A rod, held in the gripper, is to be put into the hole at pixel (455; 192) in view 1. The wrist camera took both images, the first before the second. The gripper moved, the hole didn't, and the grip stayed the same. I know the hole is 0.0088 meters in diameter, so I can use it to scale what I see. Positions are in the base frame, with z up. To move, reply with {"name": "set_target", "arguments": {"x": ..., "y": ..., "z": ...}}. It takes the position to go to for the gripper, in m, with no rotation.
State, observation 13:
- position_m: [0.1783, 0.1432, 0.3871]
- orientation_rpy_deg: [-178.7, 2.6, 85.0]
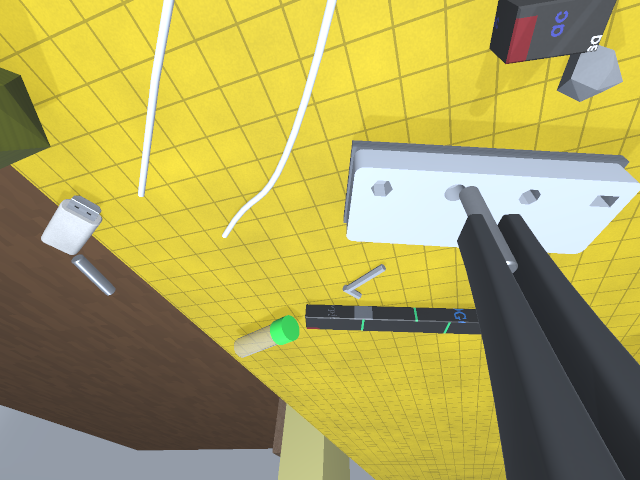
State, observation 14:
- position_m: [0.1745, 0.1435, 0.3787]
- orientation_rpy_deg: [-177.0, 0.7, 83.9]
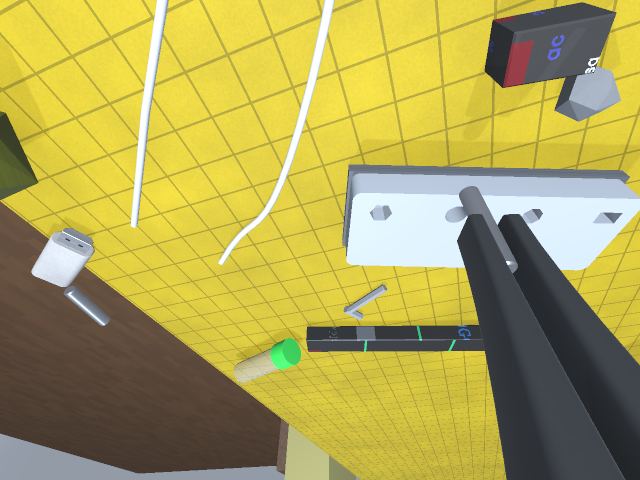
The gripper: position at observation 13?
[0.1783, 0.1432, 0.3871]
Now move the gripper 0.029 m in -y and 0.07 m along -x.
{"name": "set_target", "arguments": {"x": 0.1045, "y": 0.1145, "z": 0.3787}}
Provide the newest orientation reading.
[-177.0, 0.7, 83.9]
